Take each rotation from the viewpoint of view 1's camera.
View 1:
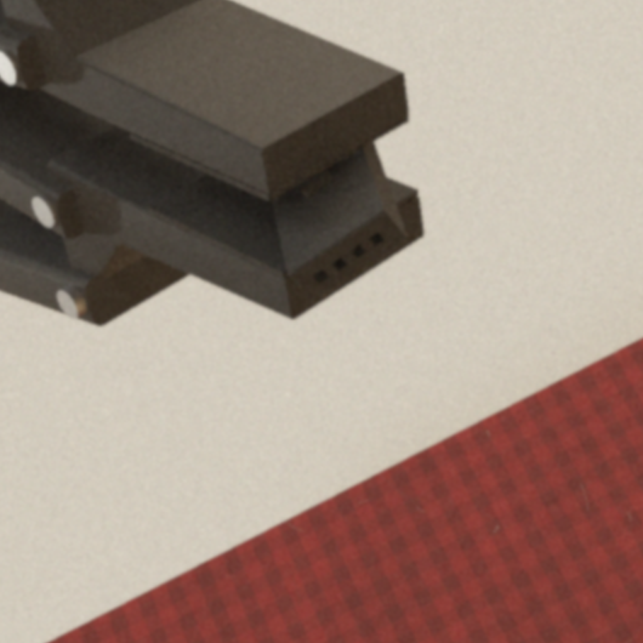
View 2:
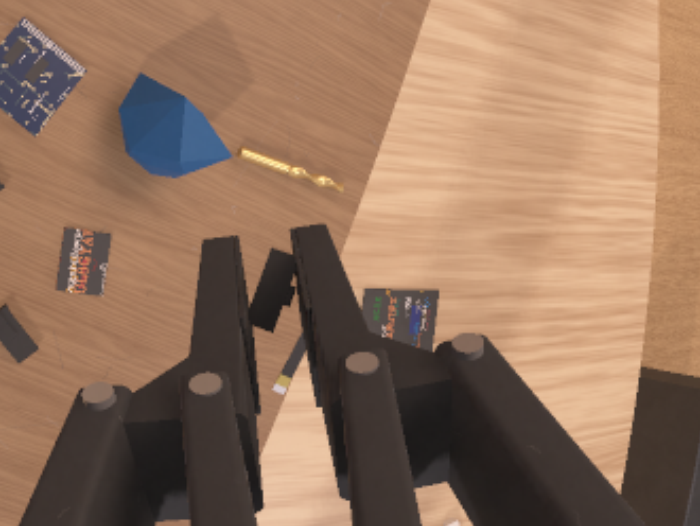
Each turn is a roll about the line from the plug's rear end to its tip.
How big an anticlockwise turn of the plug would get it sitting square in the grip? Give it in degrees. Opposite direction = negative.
-27
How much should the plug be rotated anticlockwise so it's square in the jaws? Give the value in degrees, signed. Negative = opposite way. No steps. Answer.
-27
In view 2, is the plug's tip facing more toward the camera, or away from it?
Away
